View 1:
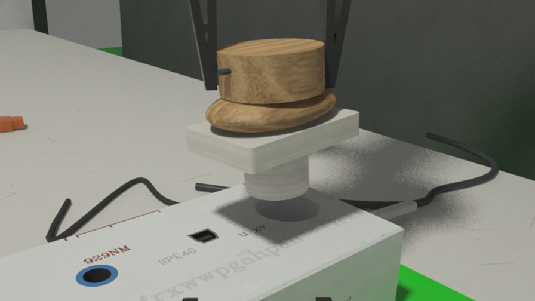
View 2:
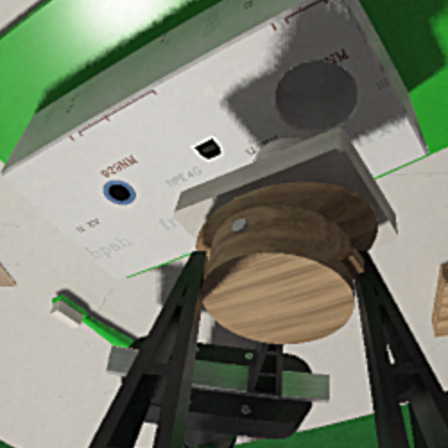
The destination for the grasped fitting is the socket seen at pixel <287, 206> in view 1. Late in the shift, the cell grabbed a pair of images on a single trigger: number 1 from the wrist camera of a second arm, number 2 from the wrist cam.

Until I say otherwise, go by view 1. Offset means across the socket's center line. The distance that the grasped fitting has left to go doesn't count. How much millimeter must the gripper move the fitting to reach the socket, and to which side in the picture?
5 mm to the right
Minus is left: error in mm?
-5 mm
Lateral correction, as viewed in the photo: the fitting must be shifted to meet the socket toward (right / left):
Right
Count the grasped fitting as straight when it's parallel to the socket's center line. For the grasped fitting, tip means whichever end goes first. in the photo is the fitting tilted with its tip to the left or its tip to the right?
right
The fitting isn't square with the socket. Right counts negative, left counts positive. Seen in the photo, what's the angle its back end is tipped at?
5°
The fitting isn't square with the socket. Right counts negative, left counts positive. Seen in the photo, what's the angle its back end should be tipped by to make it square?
-5°
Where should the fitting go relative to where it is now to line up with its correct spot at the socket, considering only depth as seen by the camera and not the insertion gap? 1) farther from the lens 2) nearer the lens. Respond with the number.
1
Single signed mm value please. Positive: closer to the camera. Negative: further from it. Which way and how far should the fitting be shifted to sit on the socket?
-19
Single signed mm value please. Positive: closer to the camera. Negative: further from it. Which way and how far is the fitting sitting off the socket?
19
